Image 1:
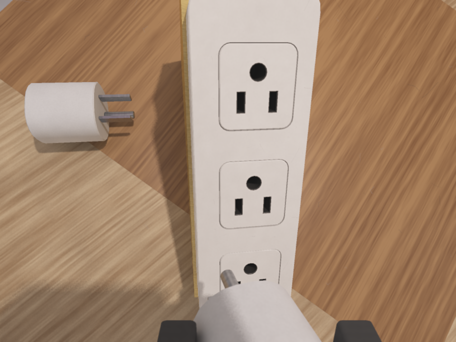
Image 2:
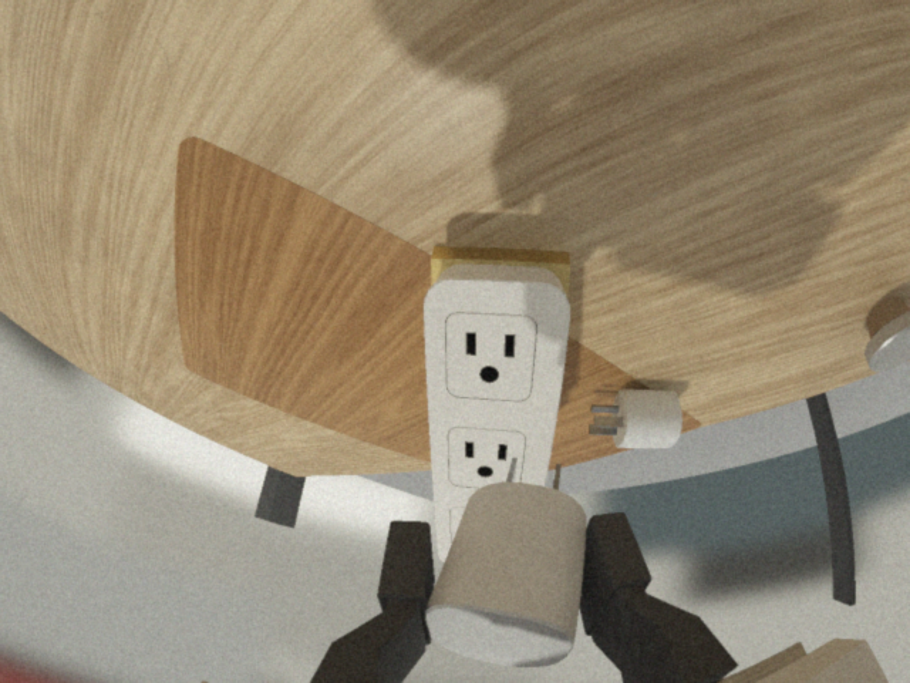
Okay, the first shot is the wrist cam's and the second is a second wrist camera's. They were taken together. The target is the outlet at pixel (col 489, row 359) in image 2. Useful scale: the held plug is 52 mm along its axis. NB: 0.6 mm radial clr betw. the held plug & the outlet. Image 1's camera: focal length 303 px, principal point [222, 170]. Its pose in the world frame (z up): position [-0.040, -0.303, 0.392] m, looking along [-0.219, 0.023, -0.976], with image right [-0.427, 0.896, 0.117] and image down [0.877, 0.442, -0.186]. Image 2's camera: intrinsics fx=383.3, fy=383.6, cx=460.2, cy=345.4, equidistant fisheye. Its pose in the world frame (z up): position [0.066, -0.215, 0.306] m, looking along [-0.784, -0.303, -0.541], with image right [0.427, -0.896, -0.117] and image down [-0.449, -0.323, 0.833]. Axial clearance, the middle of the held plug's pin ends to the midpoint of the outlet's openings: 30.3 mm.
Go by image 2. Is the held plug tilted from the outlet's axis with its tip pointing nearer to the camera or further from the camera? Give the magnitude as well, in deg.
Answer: nearer, 1.4°
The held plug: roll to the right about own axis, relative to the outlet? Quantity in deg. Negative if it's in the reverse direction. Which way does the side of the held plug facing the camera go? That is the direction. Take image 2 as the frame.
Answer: 0.0
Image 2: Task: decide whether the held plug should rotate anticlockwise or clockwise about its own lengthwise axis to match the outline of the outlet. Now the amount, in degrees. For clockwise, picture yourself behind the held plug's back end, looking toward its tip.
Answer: 0.0°
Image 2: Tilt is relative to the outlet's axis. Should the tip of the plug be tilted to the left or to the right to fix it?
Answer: The tip should be tilted to the left.
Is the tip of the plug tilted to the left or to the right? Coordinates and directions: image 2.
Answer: The tip is tilted to the right.
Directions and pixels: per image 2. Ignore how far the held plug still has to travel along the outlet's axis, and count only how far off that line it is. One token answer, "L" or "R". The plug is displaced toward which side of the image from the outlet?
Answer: R
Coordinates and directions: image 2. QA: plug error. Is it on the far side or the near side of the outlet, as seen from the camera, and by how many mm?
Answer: Far side, 24.6 mm
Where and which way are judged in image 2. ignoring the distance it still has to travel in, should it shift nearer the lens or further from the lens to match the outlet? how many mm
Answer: nearer the lens, 24.6 mm
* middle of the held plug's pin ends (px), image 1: [226, 287]
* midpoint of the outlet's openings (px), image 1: [250, 278]
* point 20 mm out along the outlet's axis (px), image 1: [260, 311]
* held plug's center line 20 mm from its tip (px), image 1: [245, 332]
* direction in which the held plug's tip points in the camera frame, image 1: [-0.28, -0.33, 0.90]
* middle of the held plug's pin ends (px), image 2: [533, 479]
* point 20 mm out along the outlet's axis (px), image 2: [484, 390]
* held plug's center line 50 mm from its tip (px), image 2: [498, 634]
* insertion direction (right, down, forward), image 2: [0.14, -0.41, 0.90]
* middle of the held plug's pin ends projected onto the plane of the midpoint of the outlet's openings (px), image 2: [532, 421]
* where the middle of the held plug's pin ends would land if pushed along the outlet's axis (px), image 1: [216, 239]
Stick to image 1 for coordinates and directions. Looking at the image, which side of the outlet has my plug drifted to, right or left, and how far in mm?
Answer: Left, 10.4 mm
